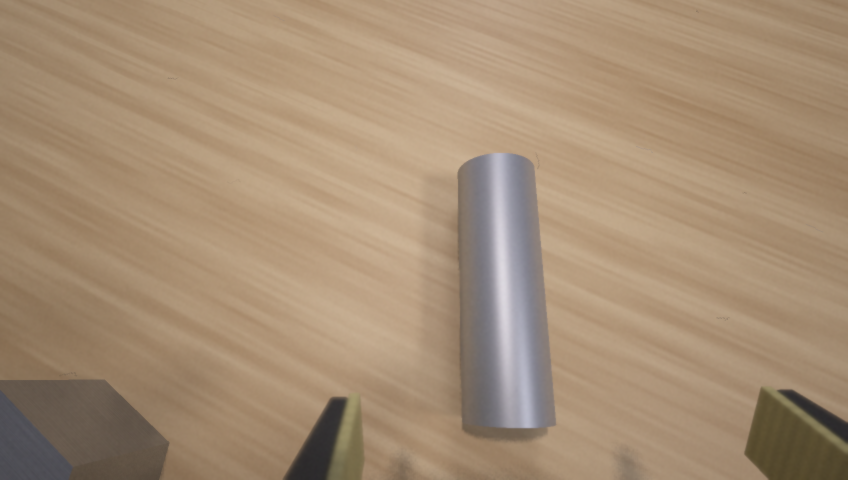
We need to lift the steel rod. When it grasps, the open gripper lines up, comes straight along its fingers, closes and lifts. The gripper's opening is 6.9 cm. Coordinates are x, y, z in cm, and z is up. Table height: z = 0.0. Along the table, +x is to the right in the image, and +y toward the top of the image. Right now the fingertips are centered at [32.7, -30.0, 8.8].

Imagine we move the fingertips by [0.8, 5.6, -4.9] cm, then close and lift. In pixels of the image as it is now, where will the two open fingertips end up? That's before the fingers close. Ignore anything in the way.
[415, 227] and [621, 224]

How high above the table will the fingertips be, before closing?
3.9 cm

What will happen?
The fingers miss it, and close on air.

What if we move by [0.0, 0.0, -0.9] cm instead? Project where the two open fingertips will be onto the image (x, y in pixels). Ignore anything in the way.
[369, 421] and [716, 415]
